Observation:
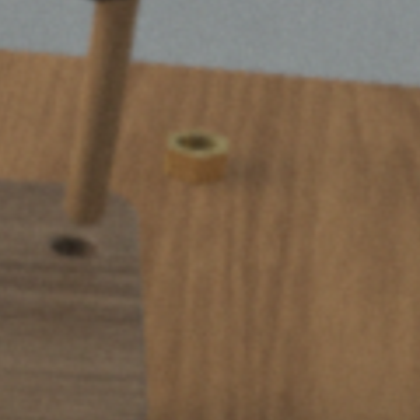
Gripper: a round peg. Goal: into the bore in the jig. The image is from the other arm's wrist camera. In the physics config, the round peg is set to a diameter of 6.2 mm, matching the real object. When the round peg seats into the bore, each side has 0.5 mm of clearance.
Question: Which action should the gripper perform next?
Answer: Tilt the round peg's rear end 4° left, pivoting on its tip. Move the round peg 0.9 mm left and 0.8 mm towards the camera. Then guide it straight in.
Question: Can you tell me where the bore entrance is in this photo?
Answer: (75, 245)
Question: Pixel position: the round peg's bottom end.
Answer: (82, 223)
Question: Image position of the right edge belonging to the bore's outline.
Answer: (98, 246)
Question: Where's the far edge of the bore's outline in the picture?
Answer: (75, 235)
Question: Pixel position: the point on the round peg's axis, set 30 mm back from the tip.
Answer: (111, 39)
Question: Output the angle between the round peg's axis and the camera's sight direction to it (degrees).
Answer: 63°
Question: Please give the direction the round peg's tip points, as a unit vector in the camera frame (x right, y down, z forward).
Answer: [-0.12, 0.86, 0.50]
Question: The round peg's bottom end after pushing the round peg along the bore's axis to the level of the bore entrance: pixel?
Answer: (81, 243)
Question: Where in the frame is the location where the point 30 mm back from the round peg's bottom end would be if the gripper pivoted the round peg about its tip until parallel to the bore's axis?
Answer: (95, 35)
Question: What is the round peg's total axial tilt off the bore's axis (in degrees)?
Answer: 5°
